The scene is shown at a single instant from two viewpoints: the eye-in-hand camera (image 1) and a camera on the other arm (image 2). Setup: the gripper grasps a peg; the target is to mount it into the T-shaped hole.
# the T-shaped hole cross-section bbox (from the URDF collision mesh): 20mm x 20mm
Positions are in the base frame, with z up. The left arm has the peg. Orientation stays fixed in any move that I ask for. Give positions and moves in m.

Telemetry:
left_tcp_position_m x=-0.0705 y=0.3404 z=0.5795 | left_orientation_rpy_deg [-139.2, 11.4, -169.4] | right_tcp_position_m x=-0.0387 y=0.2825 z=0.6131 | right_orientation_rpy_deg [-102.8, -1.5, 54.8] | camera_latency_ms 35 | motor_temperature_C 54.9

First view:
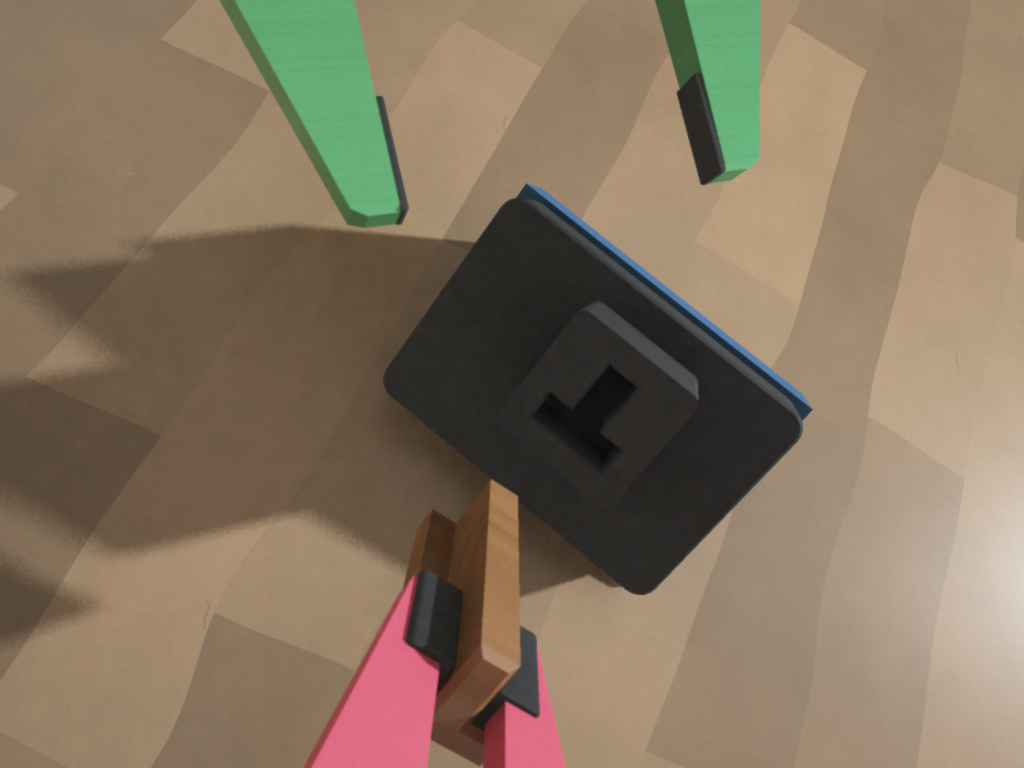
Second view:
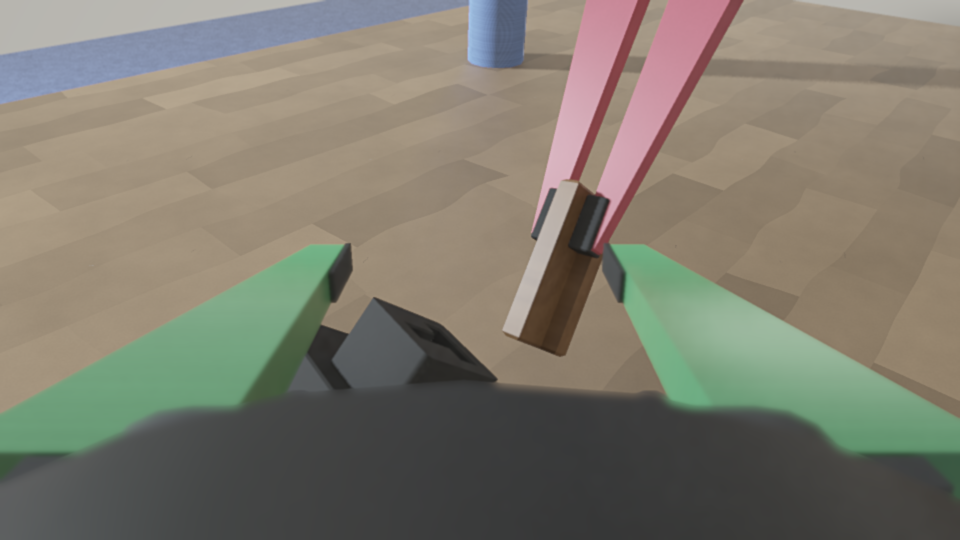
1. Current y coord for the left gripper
0.3404 m
